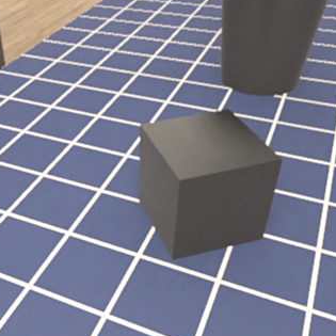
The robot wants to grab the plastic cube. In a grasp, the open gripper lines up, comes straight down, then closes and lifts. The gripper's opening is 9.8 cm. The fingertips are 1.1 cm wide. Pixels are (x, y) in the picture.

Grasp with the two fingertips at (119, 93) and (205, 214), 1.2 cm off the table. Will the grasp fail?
Yes
